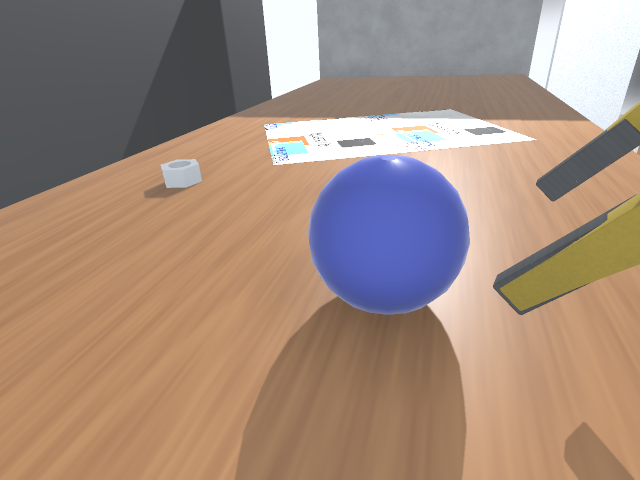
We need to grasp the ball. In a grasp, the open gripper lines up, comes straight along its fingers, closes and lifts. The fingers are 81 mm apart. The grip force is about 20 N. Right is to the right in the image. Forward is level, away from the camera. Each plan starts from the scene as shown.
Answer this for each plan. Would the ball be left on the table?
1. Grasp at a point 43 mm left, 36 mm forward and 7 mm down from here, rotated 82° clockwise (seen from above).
No.
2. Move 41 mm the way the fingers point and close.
Yes.
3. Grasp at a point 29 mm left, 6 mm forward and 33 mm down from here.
Yes.
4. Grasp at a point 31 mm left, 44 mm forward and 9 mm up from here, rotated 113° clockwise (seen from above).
Yes.
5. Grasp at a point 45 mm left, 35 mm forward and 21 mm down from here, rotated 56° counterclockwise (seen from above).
No.
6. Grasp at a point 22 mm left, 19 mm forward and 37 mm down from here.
Yes.
